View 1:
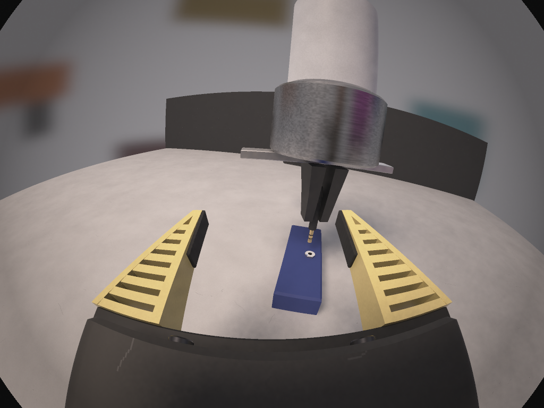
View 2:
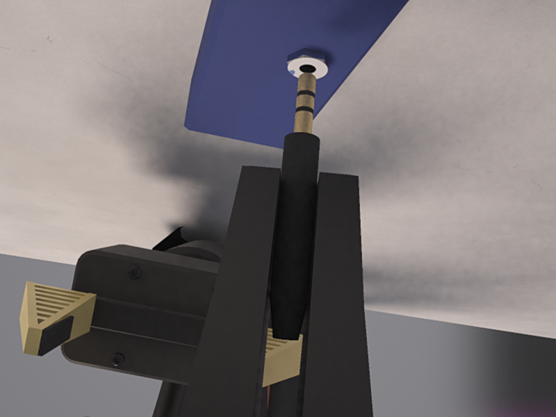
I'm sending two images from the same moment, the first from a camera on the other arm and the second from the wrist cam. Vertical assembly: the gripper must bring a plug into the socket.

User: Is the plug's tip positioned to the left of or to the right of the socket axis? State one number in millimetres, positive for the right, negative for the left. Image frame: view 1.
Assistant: -2.7
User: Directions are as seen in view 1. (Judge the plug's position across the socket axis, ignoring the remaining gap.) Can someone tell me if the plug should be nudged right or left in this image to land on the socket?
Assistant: It should be nudged right.
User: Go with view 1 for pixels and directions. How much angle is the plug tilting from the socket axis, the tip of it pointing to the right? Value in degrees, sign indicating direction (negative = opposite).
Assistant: 0
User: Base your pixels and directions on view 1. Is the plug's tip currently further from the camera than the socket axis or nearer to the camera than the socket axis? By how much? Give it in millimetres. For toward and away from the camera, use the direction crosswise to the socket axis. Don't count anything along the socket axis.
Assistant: 7.7 mm further
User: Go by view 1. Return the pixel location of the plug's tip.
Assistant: (309,242)
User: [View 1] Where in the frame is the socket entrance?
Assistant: (310,253)
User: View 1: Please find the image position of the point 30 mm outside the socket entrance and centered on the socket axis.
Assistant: (316,223)
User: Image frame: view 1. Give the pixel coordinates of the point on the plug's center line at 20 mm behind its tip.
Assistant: (313,222)
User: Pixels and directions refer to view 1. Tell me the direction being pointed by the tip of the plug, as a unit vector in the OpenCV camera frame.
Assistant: [-0.09, 0.92, 0.37]
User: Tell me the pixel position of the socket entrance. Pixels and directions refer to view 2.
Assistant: (307,68)
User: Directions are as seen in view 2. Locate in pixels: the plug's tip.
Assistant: (307,75)
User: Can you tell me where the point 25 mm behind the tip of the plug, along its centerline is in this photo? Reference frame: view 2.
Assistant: (297,193)
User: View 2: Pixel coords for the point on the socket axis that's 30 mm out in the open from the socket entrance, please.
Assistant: (295,198)
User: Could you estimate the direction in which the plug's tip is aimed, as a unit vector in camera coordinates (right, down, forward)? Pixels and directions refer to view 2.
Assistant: [0.09, -0.96, 0.28]
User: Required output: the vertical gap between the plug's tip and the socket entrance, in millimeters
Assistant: 6.6
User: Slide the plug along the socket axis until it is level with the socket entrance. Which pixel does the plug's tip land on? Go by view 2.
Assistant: (310,47)
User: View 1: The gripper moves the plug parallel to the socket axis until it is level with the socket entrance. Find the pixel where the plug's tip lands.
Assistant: (308,248)
